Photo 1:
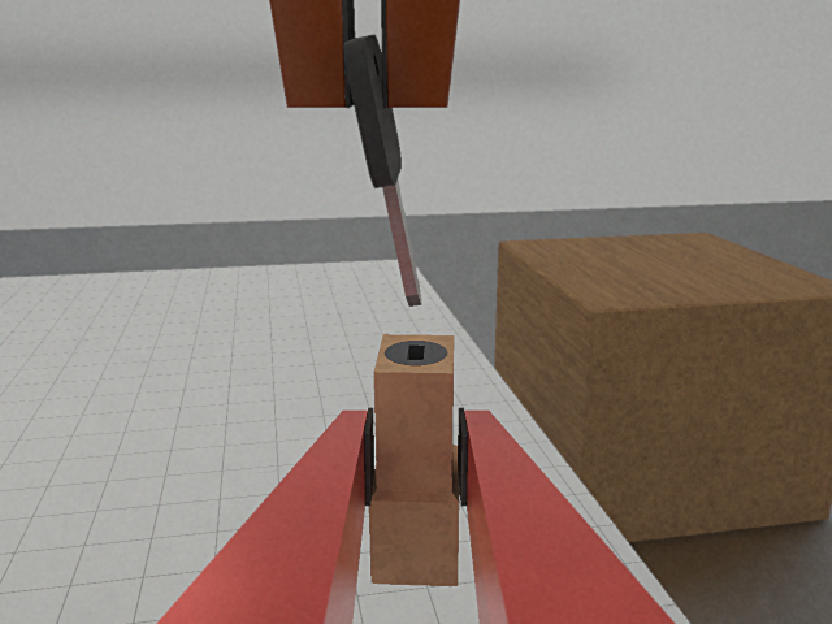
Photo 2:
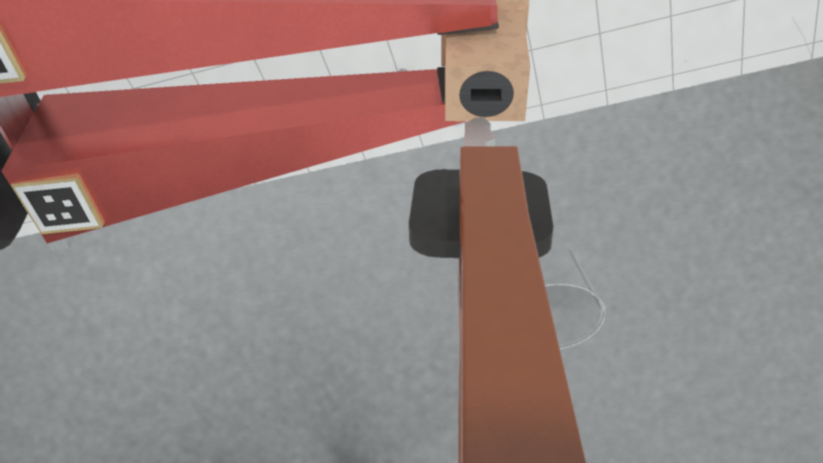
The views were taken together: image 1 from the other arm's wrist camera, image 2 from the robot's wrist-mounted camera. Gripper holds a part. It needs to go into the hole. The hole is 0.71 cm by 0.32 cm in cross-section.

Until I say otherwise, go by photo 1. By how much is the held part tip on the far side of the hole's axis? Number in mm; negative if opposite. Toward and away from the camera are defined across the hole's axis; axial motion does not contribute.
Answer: -2
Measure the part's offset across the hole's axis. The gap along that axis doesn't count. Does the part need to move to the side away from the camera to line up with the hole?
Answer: Yes
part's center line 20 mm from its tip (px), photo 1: (394, 201)
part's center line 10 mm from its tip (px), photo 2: (479, 143)
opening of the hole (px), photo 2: (486, 94)
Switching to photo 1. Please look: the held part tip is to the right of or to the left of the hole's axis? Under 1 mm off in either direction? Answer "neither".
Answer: neither
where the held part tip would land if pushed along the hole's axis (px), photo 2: (478, 94)
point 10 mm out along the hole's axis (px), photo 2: (487, 120)
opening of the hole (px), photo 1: (416, 352)
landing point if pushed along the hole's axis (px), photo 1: (416, 356)
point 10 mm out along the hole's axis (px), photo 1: (415, 304)
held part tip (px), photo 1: (415, 304)
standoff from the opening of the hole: 11 mm
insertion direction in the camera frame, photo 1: [0.01, 0.94, 0.35]
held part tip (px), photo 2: (479, 122)
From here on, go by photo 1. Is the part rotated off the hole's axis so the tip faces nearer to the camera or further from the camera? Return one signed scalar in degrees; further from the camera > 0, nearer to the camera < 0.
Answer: 1
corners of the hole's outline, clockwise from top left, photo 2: (470, 88), (502, 88), (501, 100), (470, 100)
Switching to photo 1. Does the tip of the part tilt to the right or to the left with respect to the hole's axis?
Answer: right
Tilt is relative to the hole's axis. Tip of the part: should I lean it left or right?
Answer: Left.
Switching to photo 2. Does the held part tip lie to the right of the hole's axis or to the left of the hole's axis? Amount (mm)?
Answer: left, 2 mm
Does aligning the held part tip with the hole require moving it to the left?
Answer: no
